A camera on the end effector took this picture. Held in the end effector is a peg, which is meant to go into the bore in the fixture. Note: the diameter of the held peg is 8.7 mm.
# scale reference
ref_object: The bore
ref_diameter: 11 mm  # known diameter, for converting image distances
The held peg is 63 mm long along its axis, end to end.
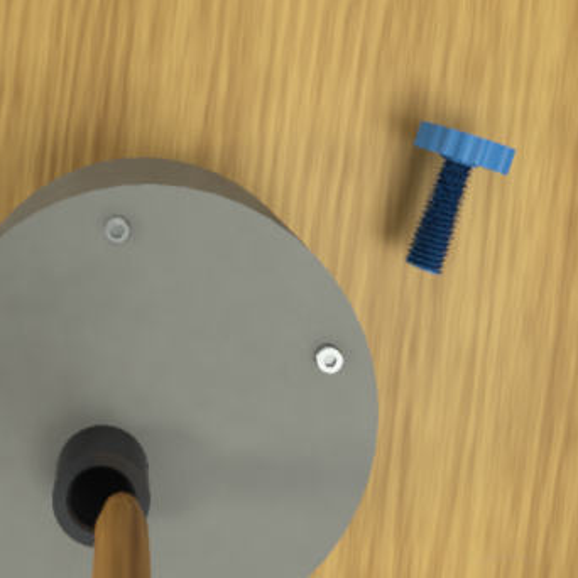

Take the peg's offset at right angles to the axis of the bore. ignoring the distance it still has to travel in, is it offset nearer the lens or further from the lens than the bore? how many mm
further from the lens, 1 mm

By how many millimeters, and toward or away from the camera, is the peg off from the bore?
1 mm away from the camera.

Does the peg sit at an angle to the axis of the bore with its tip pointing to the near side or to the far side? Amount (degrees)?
0°

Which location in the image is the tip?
[121, 509]

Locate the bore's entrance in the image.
[101, 499]

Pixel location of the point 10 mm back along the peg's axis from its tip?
[121, 552]

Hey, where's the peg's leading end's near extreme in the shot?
[122, 492]

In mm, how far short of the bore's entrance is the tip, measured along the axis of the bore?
1 mm

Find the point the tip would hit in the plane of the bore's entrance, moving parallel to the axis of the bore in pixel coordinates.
[121, 504]

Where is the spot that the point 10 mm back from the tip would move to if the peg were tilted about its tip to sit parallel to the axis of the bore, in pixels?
[121, 552]
